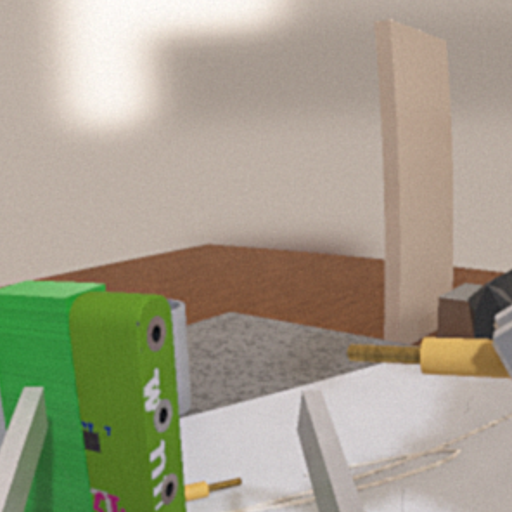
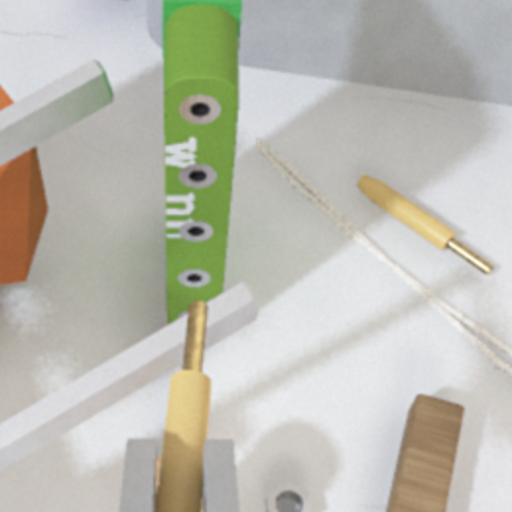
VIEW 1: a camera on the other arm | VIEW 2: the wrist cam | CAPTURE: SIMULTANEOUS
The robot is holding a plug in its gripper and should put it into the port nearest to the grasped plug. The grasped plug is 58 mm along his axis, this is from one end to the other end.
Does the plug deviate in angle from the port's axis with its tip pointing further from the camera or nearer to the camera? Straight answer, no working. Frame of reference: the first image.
further
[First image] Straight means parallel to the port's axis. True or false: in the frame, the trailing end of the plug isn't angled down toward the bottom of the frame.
True
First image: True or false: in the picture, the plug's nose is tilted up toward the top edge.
False
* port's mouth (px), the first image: [156, 333]
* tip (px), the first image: [348, 352]
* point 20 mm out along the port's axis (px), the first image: [223, 340]
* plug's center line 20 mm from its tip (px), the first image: [432, 356]
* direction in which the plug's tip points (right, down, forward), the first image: [-0.81, -0.02, 0.58]
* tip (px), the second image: [198, 304]
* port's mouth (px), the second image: [199, 109]
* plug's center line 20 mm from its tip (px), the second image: [190, 390]
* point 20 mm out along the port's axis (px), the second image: [199, 177]
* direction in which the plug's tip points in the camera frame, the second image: [0.09, -0.83, 0.55]
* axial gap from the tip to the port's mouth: 53 mm
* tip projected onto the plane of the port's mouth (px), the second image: [198, 110]
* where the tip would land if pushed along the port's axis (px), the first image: [155, 334]
